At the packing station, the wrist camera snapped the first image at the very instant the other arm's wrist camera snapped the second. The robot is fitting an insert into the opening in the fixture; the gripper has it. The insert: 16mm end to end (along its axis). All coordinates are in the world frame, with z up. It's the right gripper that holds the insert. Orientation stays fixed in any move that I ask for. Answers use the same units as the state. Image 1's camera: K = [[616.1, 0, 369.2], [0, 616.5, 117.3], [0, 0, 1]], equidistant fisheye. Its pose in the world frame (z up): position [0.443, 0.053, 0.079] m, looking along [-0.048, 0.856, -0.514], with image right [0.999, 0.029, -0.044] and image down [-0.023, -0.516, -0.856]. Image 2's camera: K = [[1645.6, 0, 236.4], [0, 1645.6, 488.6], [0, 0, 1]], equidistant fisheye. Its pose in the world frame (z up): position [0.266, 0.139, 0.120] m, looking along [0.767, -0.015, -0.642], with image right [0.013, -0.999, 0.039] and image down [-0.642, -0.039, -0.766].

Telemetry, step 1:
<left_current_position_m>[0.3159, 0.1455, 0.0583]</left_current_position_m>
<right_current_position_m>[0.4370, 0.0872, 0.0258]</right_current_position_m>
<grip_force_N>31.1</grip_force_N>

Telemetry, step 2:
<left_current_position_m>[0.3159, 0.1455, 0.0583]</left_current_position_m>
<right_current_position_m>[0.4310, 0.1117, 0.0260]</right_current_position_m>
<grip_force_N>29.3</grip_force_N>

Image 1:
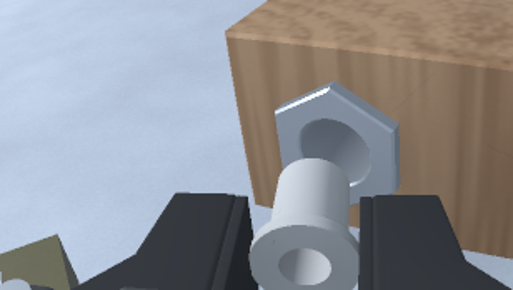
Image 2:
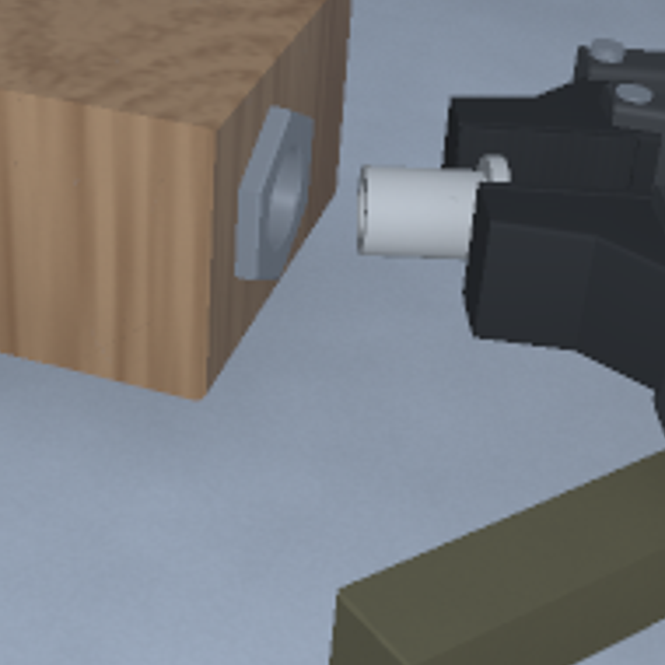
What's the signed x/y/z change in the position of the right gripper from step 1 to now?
[-0.0060, 0.0245, 0.0002]
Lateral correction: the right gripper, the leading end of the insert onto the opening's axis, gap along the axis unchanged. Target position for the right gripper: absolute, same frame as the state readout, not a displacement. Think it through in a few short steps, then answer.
Now at [0.4310, 0.1117, 0.0260]
Move by [-0.0007, 0.0003, -0.0001]
x: 0.4310 - 0.0007 = 0.4303
y: 0.1117 + 0.0003 = 0.1120
z: 0.0260 - 0.0001 = 0.0259
So: [0.4303, 0.1120, 0.0259]
